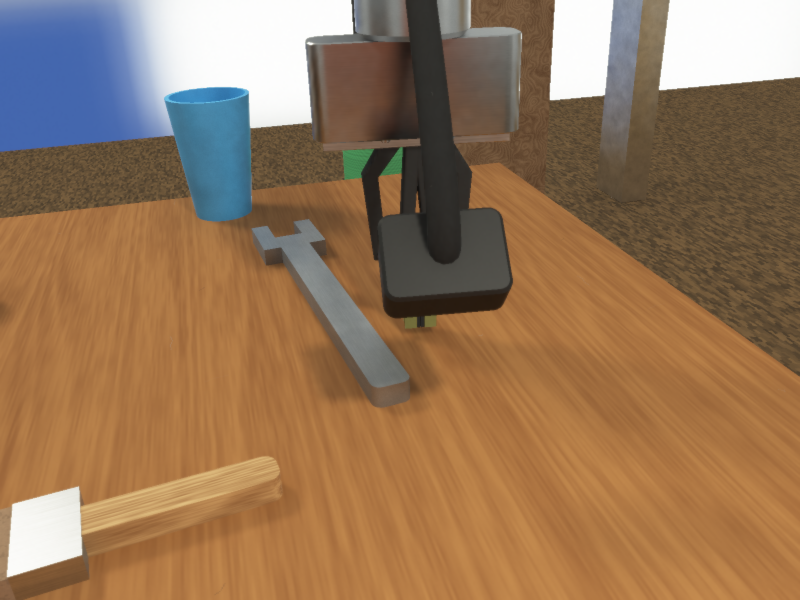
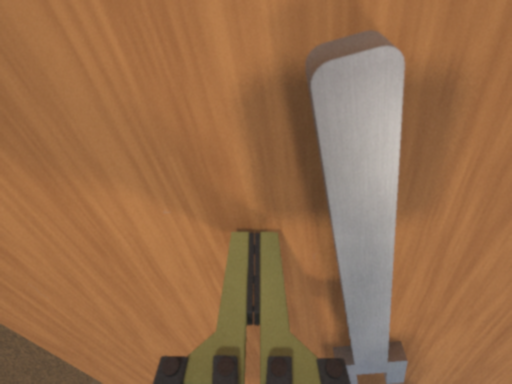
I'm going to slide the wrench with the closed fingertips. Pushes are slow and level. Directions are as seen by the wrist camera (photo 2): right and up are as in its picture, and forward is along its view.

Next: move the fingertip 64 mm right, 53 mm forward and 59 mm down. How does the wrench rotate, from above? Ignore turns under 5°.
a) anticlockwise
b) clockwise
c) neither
c
